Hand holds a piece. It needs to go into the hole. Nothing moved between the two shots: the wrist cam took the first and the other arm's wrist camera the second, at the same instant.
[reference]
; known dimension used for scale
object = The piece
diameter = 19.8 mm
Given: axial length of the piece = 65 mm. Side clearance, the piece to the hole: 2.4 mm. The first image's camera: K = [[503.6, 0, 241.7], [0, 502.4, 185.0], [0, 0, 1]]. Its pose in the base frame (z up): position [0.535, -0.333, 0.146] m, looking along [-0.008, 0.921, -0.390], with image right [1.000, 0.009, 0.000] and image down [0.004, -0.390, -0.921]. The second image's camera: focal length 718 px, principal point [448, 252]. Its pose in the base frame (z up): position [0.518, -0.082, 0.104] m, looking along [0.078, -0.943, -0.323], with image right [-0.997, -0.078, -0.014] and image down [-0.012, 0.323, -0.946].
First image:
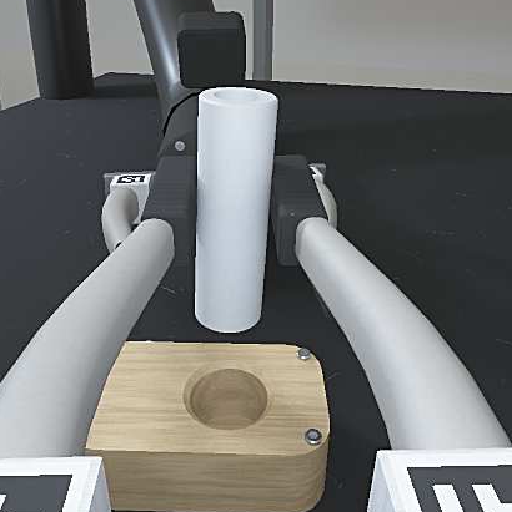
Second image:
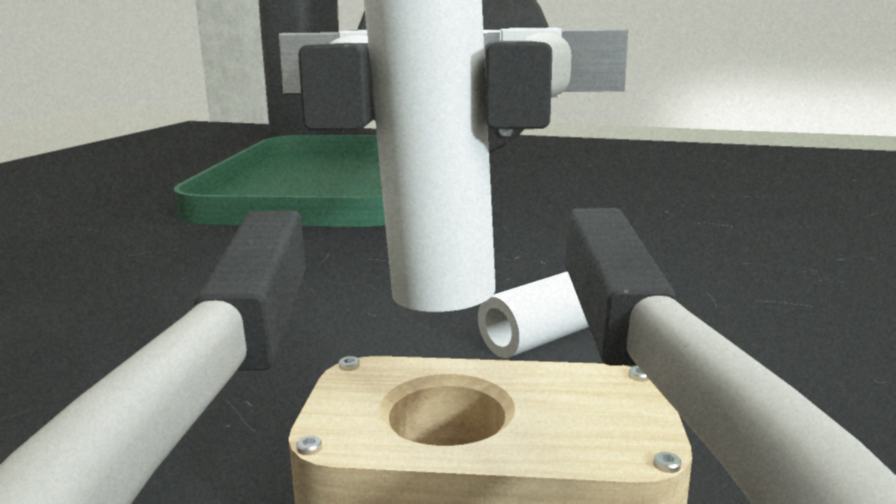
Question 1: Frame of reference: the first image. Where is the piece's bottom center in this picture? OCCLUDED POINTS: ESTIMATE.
[227, 310]

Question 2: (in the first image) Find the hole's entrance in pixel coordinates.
[228, 392]

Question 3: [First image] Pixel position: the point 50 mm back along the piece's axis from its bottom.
[235, 153]

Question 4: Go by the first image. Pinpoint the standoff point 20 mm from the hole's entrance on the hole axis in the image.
[228, 341]

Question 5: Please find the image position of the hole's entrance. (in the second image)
[446, 406]

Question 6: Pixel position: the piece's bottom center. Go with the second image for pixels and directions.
[443, 290]

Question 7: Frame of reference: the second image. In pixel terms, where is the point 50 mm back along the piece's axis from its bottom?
[424, 18]

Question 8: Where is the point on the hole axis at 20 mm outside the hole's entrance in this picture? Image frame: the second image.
[445, 319]

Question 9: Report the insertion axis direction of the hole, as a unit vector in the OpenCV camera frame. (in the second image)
[0.01, 0.95, 0.32]

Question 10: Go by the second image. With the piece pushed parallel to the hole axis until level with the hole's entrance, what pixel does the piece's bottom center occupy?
[445, 417]

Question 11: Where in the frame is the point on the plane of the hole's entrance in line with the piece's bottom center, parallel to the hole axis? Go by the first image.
[228, 382]

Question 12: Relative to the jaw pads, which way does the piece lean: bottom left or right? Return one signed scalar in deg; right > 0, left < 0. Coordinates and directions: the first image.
-3

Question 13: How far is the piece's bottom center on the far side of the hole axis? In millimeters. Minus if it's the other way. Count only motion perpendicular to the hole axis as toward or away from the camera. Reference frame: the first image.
4

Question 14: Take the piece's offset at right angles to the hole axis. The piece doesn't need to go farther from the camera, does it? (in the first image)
No, it doesn't.

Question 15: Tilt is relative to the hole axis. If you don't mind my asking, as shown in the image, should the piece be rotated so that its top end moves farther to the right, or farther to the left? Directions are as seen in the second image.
Its top end should move 3° farther to the right.

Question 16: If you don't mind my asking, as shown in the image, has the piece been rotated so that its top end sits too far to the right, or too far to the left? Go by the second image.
Its top end sits 3° too far to the left.
